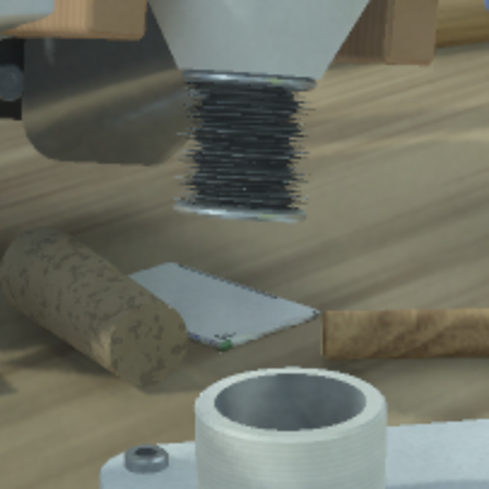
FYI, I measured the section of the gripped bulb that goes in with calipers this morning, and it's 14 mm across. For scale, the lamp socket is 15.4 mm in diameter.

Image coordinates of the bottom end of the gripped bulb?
(240, 216)

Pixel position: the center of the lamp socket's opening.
(290, 401)

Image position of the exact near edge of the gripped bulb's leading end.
(240, 220)

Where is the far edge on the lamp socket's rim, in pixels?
(289, 373)

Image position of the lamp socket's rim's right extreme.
(366, 400)

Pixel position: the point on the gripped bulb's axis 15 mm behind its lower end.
(250, 63)

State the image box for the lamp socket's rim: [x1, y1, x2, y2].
[214, 373, 366, 430]

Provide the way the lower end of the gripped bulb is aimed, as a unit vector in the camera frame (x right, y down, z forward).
[-0.07, 0.98, 0.20]

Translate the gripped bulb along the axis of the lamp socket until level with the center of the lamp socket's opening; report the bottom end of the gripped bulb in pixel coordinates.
(242, 377)

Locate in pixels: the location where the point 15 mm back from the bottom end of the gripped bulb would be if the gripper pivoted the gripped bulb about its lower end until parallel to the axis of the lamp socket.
(237, 67)

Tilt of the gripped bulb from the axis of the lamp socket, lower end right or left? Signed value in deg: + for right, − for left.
-5

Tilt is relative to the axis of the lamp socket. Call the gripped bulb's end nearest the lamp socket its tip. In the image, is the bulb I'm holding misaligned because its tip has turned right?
No

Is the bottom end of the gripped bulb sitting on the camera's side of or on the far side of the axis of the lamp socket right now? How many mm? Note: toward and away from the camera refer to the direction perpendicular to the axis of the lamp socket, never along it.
6.7 mm to the far side

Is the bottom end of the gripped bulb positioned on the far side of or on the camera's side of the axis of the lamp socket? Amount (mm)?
6.7 mm to the far side

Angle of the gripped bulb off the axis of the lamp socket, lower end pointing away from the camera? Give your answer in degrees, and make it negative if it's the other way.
-15

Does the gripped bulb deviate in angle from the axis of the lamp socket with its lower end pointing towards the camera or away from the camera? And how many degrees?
15° towards
